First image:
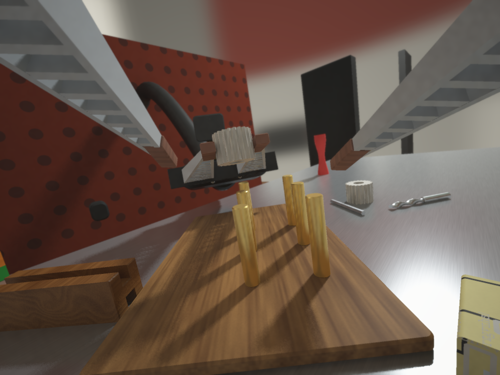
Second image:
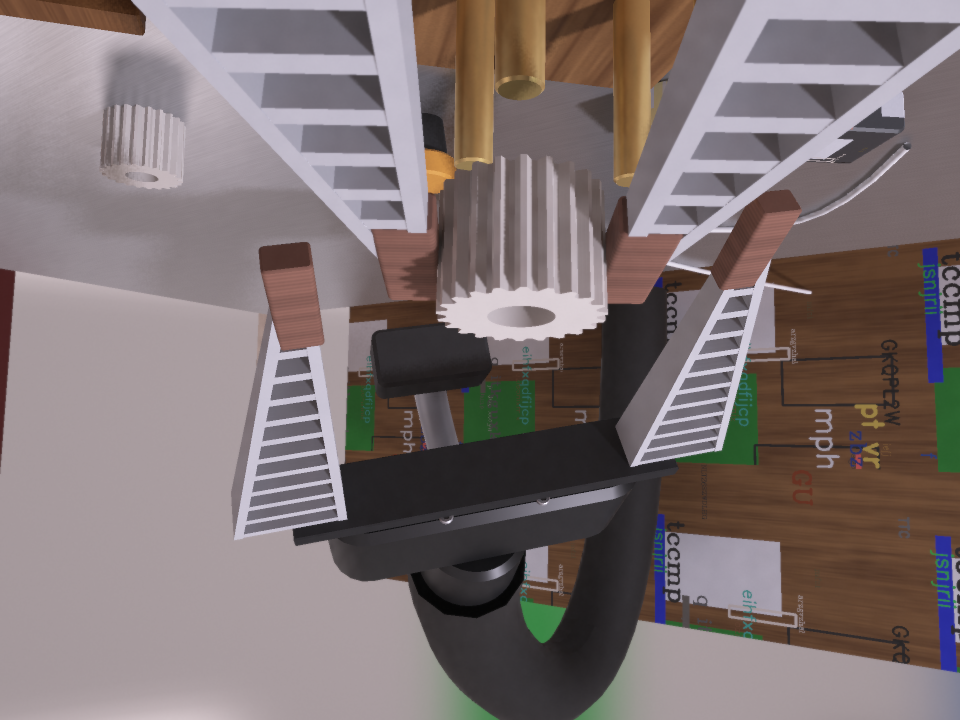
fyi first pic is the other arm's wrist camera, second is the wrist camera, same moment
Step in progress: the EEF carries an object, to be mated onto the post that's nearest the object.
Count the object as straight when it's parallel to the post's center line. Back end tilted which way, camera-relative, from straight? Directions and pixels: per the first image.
Away from the camera.
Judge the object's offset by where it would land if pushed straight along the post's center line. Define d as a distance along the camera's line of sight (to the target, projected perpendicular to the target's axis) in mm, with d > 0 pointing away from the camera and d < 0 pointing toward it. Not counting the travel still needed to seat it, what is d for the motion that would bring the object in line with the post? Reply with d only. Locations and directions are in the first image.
-3.6
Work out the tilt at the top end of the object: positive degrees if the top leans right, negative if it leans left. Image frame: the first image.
-2°
